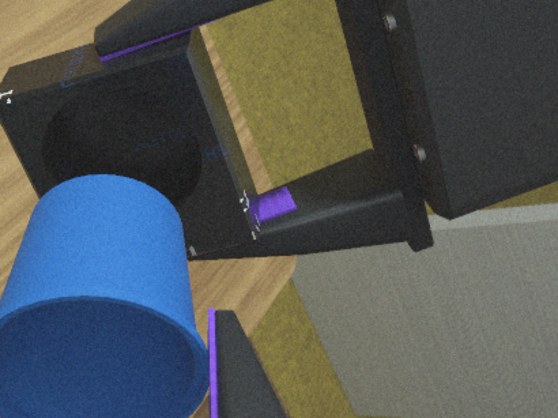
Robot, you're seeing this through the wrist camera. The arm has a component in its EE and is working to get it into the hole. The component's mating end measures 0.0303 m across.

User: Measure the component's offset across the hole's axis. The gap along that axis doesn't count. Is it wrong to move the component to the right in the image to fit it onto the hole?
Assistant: Yes

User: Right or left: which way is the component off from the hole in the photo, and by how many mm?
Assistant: Right, 1 mm

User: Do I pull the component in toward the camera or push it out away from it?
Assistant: Push it out away from the camera, 1 mm.

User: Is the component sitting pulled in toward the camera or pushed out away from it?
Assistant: Pulled in toward the camera, 1 mm.

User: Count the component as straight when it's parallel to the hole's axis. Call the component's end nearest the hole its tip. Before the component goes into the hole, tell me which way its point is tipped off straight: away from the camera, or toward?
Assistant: Toward

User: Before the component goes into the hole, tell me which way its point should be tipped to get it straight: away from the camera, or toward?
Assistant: Away

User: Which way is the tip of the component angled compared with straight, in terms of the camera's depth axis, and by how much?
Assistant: Toward the camera, 6°

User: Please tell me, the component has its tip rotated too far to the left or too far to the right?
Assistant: Too far to the left.
